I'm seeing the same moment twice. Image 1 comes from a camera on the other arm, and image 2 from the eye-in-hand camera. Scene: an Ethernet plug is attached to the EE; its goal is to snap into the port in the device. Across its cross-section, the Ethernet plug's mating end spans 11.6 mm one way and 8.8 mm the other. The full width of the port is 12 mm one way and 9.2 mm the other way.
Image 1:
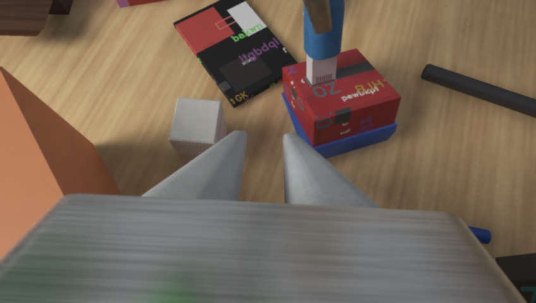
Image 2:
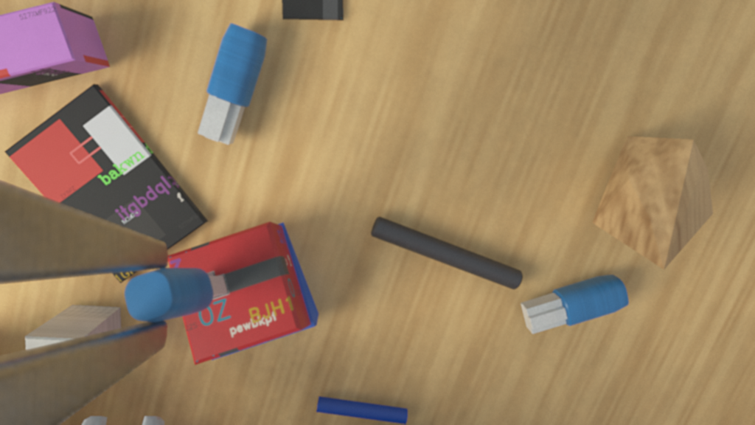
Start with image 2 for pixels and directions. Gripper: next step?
It's lined up and straight, so slide it straight in.
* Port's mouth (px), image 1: (320, 78)
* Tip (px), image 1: (320, 78)
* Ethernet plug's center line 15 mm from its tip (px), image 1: (322, 50)
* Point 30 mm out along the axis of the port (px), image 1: (323, 17)
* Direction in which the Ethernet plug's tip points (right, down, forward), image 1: [0.08, 0.65, 0.76]
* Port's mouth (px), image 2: (210, 289)
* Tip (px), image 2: (210, 289)
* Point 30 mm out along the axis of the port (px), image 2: (167, 293)
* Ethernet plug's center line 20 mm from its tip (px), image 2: (184, 292)
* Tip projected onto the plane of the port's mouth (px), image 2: (210, 289)
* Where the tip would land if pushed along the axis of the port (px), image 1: (320, 78)
